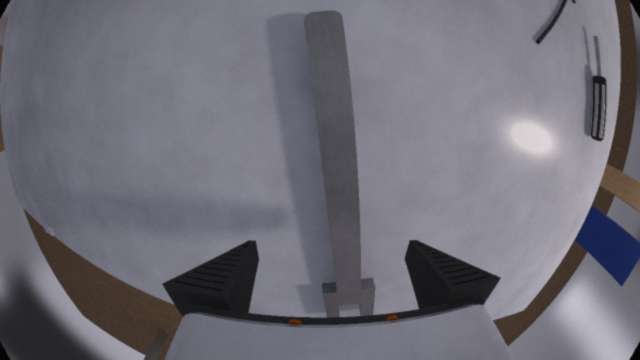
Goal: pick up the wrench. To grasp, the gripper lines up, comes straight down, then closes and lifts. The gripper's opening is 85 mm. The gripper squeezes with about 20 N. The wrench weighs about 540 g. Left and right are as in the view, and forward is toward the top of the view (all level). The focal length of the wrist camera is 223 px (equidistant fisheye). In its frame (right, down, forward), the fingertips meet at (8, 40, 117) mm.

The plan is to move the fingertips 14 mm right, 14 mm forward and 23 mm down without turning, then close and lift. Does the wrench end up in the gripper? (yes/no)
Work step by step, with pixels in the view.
Open fingertips: (285, 208) and (418, 208)
Their height above the table: 16 mm
Way in: clear.
Between the pads: nothing. They close 4 mm short of it.
Answer: no
